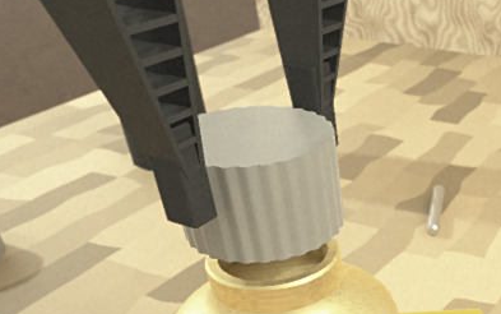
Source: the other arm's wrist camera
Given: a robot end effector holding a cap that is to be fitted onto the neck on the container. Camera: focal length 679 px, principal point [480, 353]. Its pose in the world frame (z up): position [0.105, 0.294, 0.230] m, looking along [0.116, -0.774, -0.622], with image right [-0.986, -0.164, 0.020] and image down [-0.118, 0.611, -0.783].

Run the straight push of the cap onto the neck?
Yes. It's lined up and straight, so guide it straight on.
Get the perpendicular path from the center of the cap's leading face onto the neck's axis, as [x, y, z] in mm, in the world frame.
[-0.1, -0.5, 0.0]
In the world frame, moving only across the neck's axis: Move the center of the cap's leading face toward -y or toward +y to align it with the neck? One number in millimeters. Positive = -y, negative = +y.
0.5
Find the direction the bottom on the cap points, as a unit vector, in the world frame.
[0.00, 0.00, -1.00]
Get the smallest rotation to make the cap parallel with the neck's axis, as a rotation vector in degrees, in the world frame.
[0, 0, 0]
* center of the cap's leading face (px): [266, 223]
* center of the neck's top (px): [273, 252]
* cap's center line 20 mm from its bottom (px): [255, 167]
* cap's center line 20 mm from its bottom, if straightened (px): [255, 167]
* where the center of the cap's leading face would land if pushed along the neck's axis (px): [272, 252]
